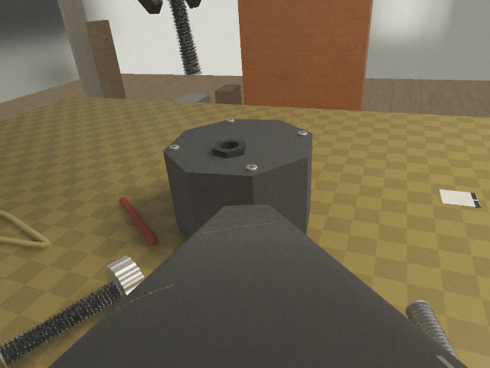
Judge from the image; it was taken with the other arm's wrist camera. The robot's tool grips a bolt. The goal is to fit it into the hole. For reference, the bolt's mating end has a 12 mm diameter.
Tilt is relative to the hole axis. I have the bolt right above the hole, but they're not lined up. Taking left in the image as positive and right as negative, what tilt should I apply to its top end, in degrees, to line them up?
-5°
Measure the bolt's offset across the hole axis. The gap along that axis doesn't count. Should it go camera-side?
Yes.
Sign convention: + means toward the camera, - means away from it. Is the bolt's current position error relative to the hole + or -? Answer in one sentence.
The error is -.
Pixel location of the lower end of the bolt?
(193, 75)
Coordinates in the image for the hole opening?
(229, 145)
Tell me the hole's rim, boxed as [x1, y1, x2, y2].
[219, 141, 238, 149]
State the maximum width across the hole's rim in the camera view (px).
20 px
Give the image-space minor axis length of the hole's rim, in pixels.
7 px
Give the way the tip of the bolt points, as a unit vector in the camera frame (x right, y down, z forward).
[0.16, 0.89, 0.43]
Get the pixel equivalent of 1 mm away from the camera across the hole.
0.6
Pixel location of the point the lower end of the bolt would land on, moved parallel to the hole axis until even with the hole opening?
(201, 133)
